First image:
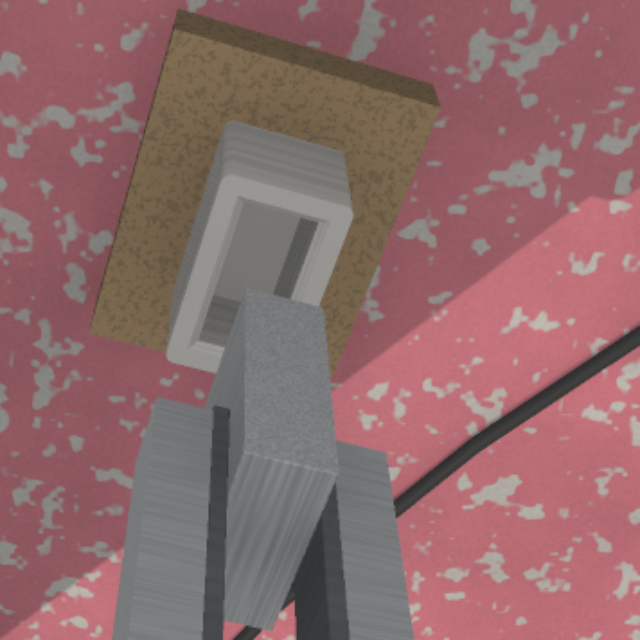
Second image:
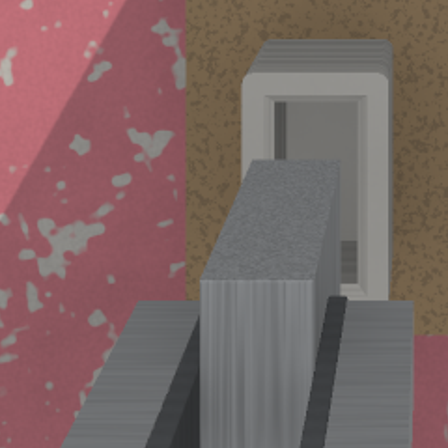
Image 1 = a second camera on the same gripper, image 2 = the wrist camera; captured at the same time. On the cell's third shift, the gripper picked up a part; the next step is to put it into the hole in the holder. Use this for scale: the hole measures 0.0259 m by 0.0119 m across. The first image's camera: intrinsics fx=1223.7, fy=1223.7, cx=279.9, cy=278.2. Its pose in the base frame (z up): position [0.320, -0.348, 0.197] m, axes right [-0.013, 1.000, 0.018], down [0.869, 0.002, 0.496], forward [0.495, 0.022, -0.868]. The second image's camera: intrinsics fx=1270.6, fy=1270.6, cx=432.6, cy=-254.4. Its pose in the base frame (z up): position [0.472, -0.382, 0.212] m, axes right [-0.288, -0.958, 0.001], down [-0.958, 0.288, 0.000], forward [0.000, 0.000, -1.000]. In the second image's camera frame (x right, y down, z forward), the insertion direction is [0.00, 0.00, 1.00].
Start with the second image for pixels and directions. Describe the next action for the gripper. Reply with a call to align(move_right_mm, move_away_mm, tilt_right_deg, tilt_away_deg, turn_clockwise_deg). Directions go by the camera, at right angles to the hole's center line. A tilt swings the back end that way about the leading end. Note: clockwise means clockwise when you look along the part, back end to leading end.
align(0.2, 0.1, 0, 0, 0)

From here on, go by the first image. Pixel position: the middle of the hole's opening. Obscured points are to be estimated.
[256, 287]

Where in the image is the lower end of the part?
[257, 370]

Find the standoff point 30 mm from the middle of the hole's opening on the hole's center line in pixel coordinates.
[257, 399]

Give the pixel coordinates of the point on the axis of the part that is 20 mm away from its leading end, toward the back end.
[258, 460]

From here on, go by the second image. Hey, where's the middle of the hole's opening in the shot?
[315, 195]

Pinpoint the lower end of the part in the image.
[296, 260]

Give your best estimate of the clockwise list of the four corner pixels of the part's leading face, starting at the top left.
[252, 159], [341, 159], [341, 361], [252, 361]

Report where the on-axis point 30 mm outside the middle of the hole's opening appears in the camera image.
[291, 285]

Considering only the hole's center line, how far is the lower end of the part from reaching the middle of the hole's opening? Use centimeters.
2.29 cm

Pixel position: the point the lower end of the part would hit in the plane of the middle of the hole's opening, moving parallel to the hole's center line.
[314, 194]

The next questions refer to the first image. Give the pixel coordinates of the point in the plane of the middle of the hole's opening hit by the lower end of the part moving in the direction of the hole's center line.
[257, 288]
